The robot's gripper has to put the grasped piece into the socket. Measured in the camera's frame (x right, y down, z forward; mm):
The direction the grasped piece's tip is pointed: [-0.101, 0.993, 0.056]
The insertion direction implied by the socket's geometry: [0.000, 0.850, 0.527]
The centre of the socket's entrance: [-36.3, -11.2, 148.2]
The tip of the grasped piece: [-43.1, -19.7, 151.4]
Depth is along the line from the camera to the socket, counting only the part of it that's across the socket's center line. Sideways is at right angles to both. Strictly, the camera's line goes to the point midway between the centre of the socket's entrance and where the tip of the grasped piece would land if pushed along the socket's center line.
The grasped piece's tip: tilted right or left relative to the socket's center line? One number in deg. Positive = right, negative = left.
-13
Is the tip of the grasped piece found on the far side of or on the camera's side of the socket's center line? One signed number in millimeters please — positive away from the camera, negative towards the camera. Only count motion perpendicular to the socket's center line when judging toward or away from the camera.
8.8
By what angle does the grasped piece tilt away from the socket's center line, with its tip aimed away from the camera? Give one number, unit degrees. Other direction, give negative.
-26
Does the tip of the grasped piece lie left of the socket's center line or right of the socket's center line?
Left
